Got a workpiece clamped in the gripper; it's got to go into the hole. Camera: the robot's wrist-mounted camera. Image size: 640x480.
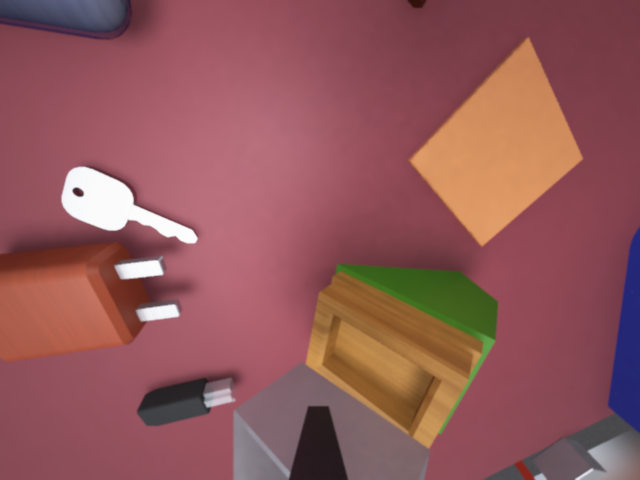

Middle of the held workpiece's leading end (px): [350, 438]
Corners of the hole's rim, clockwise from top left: [330, 316], [434, 380], [406, 435], [319, 367]
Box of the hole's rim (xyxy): [319, 316, 434, 435]
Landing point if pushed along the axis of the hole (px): [384, 378]
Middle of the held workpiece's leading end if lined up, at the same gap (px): [329, 427]
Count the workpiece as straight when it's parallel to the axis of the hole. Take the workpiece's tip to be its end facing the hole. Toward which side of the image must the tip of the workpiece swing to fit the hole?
Left
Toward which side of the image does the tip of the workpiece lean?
Right
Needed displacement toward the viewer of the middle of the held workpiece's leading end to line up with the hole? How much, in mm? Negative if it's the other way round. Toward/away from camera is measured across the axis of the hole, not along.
-4
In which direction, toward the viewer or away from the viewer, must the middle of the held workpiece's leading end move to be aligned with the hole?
Away
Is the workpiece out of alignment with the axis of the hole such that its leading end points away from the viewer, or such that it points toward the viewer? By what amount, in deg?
Away, 5°
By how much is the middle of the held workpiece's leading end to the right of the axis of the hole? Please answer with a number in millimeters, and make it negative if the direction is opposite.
+7
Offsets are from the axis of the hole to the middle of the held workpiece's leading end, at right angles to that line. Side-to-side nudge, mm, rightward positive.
-7 mm
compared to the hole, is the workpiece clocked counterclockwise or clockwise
counterclockwise
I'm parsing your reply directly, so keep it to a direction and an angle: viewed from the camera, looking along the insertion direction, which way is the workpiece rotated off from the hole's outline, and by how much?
counterclockwise 11°
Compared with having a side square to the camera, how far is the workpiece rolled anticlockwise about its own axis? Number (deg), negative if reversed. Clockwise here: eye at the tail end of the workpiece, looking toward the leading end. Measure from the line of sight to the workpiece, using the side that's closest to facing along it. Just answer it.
+20
